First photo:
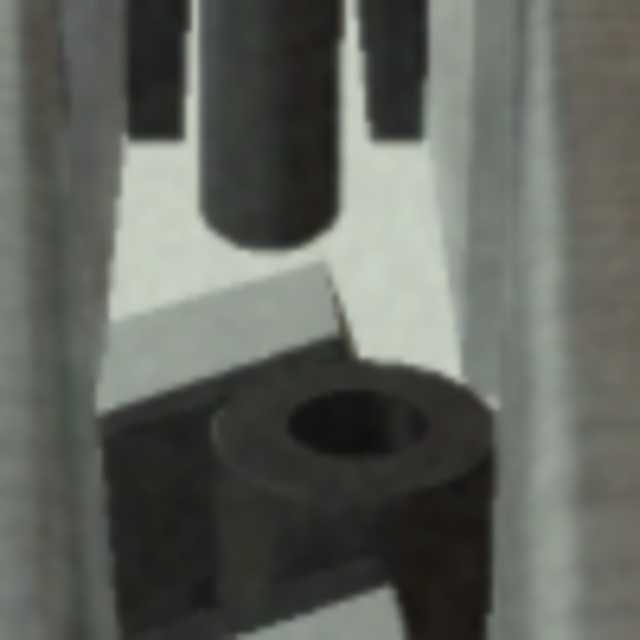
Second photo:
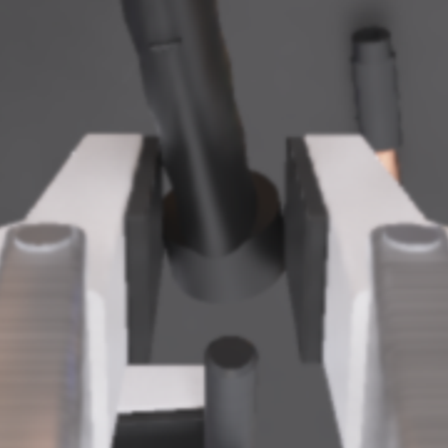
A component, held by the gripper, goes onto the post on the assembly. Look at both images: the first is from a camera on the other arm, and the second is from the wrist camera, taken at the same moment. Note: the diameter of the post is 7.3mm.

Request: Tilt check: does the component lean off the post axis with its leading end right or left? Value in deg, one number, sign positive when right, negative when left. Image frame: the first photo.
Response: -1

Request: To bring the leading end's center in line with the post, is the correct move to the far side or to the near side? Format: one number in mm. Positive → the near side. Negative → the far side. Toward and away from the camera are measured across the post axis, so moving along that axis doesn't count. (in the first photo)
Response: 0.3

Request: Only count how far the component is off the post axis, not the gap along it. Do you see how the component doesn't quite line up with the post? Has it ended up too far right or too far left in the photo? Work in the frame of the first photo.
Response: It's ended up too far right.

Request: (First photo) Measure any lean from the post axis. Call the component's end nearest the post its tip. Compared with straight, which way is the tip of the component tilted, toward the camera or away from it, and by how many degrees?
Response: Away from the camera, 10°

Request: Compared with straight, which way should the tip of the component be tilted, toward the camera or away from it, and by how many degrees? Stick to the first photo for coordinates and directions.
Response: Toward the camera, 10°
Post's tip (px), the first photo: (270, 221)
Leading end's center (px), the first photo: (357, 423)
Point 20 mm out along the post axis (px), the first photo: (269, 552)
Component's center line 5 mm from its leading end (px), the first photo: (358, 514)
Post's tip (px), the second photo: (231, 352)
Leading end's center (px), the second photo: (230, 260)
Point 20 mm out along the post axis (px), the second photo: (233, 239)
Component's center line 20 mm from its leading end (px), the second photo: (201, 136)
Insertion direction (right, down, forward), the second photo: [-0.02, 0.83, 0.56]
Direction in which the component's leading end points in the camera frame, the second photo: [0.16, 0.81, 0.56]
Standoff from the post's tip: 12.2 mm
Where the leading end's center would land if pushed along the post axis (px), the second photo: (229, 326)
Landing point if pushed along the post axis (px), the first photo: (360, 219)
